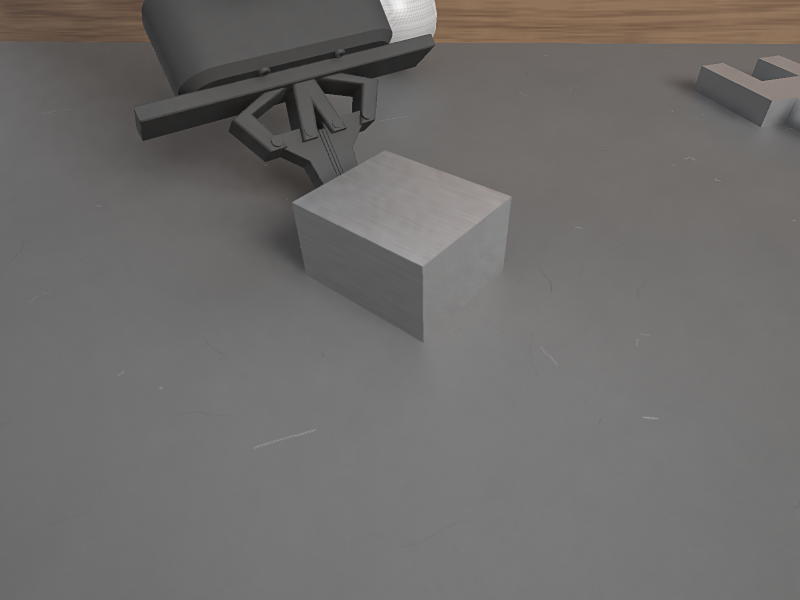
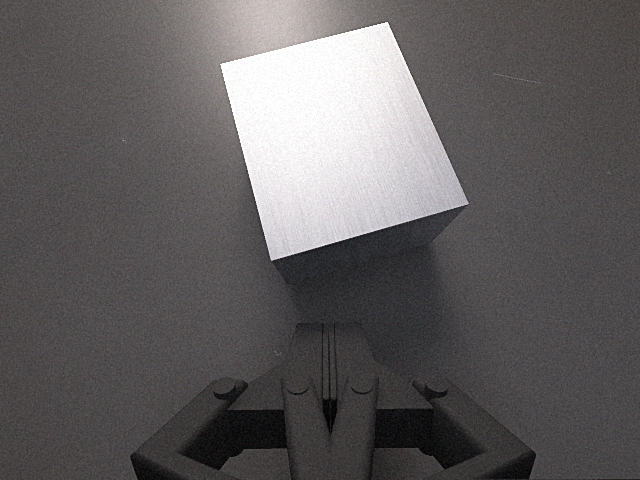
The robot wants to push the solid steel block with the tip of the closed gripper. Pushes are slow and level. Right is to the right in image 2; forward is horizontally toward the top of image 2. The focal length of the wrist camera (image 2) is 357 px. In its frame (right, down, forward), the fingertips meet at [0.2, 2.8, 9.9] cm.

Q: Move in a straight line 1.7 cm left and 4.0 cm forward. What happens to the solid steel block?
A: It slides, and turns clockwise by about 30° (seen from above).

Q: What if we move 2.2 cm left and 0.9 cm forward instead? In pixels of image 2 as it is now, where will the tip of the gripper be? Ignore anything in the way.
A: [252, 305]

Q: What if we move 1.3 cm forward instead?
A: [328, 293]
